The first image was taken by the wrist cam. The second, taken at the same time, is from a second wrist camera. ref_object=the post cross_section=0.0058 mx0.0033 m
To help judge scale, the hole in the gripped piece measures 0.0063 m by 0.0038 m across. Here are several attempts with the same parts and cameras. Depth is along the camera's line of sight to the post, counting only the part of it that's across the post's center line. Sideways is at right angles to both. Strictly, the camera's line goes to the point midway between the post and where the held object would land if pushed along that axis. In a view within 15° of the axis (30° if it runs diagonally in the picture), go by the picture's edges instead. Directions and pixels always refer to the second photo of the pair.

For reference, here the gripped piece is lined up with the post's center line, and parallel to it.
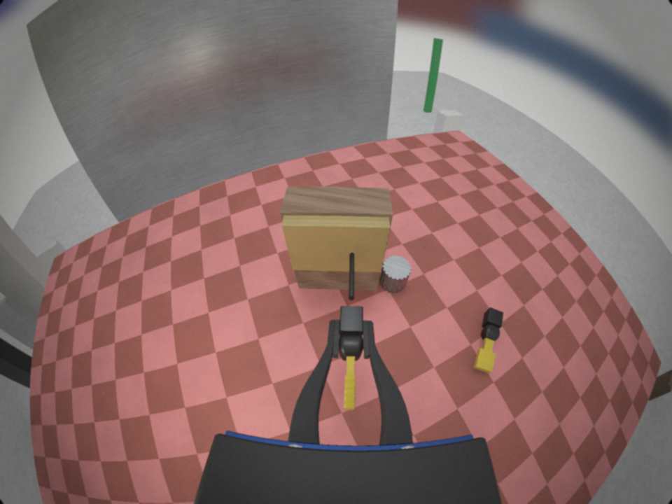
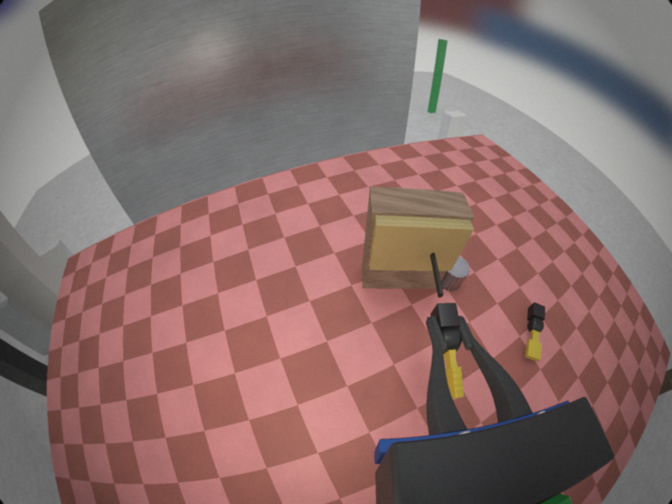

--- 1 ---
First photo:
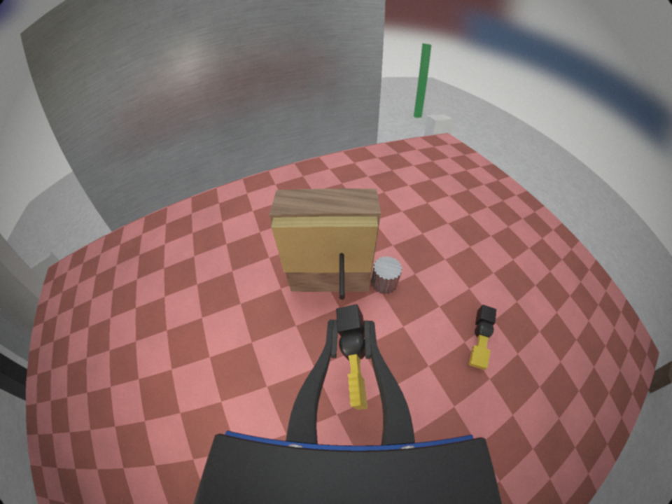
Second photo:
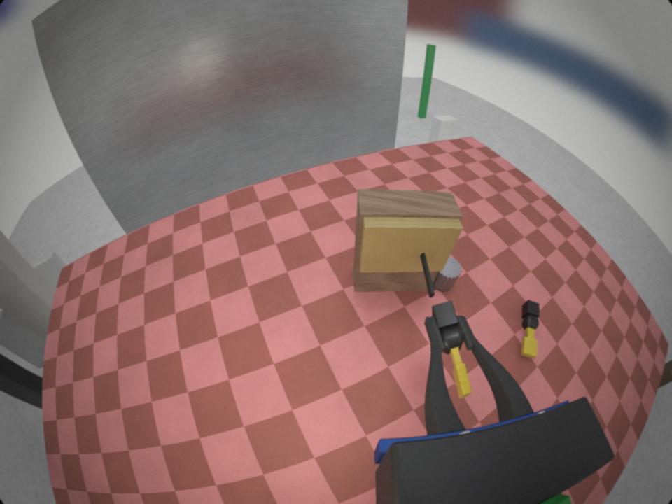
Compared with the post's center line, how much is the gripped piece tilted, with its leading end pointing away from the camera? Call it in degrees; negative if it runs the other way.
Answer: 1
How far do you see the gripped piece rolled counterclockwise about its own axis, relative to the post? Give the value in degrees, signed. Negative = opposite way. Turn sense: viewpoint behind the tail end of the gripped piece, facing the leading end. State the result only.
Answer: 17
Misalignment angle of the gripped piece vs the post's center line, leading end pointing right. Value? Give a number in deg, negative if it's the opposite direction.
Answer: -5
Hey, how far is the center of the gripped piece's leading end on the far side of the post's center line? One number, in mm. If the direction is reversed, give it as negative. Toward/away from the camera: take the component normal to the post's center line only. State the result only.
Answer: 2
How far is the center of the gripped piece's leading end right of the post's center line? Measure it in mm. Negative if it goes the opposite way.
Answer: 4
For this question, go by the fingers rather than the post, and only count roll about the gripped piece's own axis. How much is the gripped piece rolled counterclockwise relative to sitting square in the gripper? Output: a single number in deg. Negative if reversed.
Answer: 17
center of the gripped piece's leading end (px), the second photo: (441, 308)
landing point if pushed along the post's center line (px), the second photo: (438, 295)
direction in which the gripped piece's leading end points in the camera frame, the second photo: [-0.06, -0.73, 0.68]

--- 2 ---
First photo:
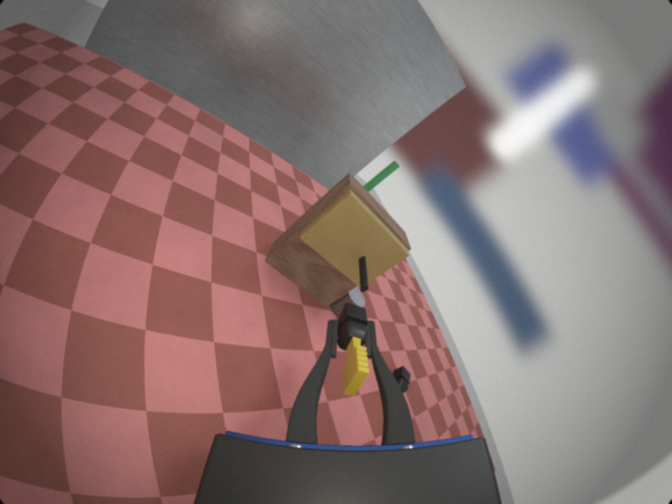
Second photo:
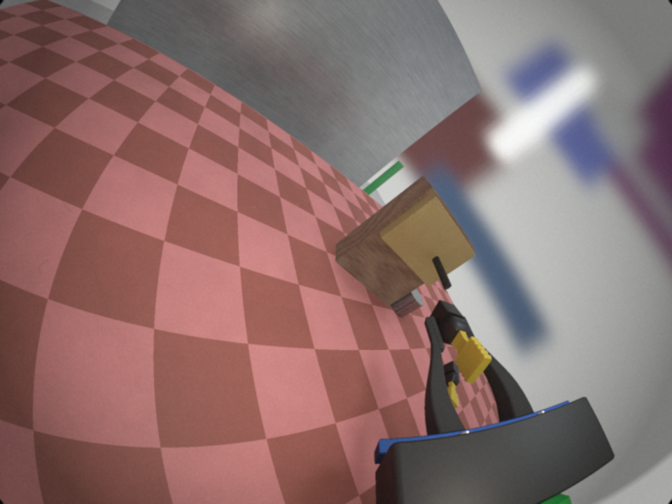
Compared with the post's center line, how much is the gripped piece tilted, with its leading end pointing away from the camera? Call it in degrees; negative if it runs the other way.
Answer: 15
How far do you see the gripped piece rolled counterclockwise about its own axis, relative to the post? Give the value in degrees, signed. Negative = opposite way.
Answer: 25
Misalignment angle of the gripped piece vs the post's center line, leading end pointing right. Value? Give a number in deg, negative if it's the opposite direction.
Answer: -10
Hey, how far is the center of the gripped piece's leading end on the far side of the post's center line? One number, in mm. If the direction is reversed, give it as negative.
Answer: 0
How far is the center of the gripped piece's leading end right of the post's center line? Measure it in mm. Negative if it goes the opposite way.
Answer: -9
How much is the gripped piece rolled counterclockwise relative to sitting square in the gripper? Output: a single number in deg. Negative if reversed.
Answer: -20
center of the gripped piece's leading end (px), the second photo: (441, 312)
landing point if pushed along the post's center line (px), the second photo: (434, 293)
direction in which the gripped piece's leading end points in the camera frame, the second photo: [0.01, -0.29, 0.96]

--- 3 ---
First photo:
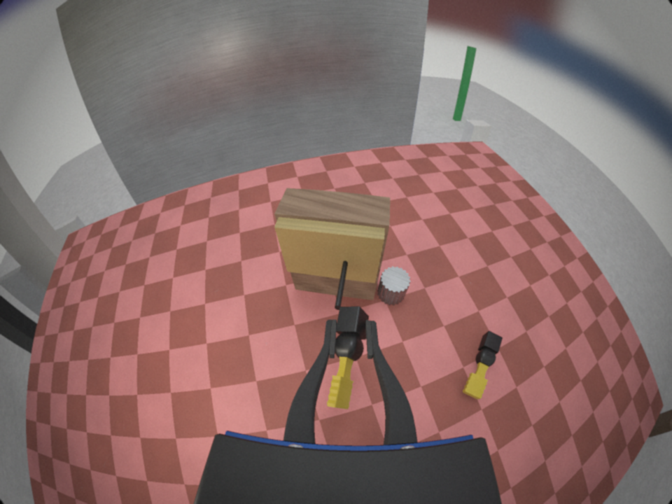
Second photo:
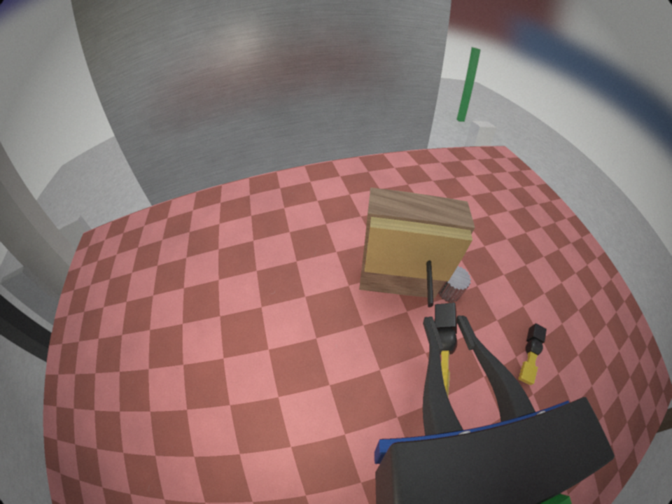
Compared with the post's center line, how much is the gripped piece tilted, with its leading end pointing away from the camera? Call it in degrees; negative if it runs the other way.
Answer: -3
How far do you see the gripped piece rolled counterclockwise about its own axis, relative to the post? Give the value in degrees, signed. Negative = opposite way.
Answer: 25
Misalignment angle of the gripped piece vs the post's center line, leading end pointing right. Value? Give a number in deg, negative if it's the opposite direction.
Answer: 2
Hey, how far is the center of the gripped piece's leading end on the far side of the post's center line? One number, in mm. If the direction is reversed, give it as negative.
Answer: 3
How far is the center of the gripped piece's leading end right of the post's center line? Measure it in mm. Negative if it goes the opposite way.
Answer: 9
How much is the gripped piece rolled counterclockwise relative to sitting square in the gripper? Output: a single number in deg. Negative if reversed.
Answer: 26
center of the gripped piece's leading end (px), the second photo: (446, 308)
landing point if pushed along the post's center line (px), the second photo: (446, 306)
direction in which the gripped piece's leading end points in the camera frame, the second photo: [0.18, -0.82, 0.55]

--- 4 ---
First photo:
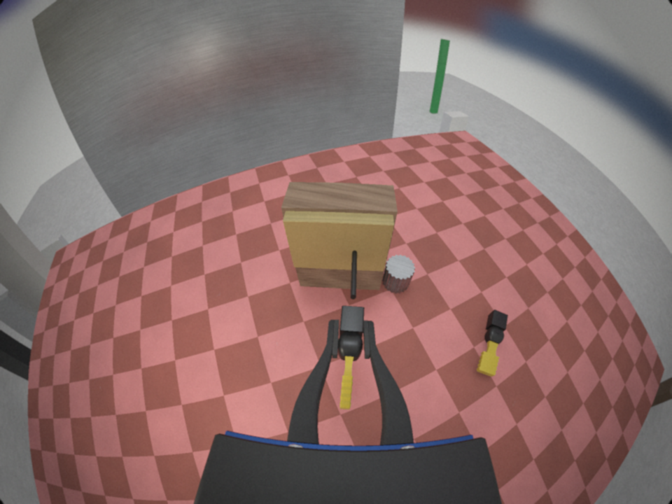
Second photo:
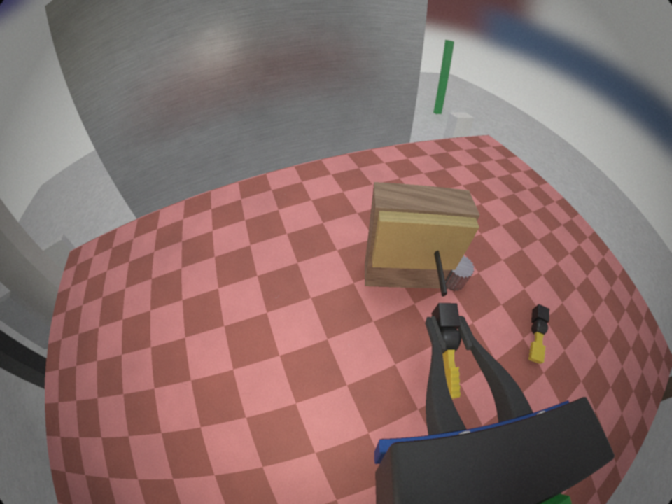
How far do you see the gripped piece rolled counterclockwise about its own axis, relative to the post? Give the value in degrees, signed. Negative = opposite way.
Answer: 0
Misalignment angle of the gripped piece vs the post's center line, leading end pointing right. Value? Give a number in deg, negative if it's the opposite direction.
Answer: 2
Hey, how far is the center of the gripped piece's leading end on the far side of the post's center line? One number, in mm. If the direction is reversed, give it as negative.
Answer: 4
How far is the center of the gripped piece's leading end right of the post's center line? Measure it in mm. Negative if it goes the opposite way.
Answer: -1
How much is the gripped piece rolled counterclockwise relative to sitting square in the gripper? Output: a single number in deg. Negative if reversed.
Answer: 0
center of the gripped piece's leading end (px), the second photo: (444, 308)
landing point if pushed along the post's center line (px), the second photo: (442, 297)
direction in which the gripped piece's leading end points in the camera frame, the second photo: [0.10, -0.79, 0.61]

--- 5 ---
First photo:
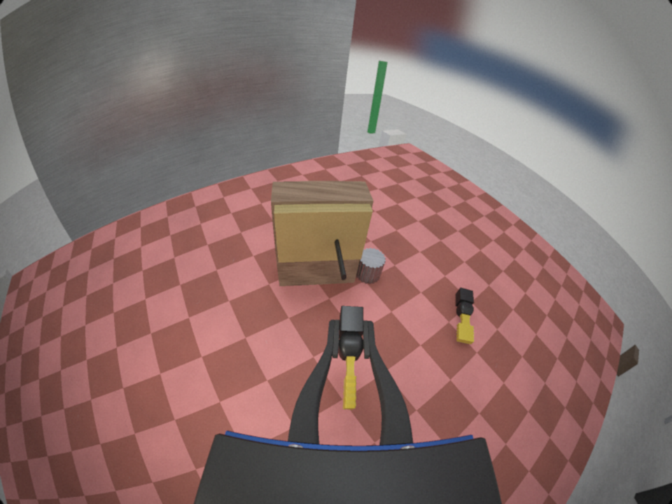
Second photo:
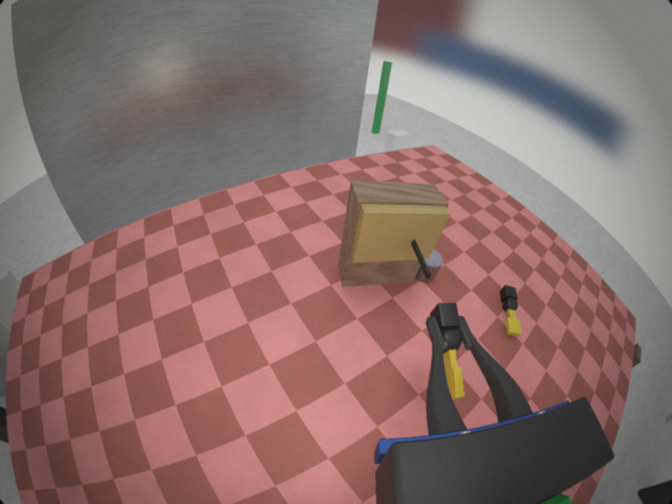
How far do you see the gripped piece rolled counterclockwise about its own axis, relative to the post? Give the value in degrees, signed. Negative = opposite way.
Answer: 3
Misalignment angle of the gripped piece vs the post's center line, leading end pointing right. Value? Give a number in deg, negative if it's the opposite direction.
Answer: 12
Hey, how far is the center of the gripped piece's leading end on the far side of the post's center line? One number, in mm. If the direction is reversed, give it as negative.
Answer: 0
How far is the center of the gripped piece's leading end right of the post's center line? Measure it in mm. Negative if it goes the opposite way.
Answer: 0
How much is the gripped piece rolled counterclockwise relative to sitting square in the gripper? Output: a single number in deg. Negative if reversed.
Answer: -4
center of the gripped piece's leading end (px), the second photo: (442, 308)
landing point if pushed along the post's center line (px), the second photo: (429, 276)
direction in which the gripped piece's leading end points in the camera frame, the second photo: [0.04, -0.79, 0.61]
